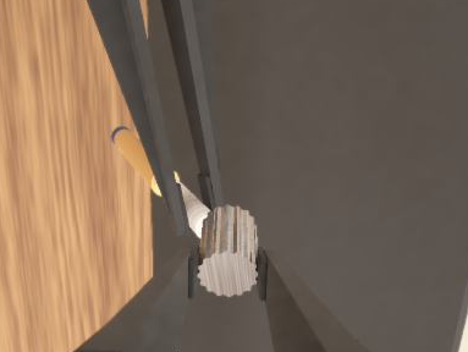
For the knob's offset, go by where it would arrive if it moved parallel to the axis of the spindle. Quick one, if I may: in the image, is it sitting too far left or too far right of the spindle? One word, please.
right
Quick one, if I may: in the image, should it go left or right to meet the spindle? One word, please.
left
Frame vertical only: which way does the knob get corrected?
Toward the bottom
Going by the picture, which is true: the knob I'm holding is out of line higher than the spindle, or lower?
higher
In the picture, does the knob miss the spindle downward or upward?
It misses upward in the picture.
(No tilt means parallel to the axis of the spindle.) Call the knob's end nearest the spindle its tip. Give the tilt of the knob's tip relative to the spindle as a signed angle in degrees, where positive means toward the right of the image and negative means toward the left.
+21°
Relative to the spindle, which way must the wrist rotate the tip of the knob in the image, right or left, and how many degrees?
Left, 21 degrees
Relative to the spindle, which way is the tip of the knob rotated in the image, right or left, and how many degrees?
Right, 21 degrees
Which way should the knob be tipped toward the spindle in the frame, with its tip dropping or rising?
dropping
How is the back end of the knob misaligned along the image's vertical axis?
Tilted down
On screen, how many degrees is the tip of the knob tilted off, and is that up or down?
15°, up
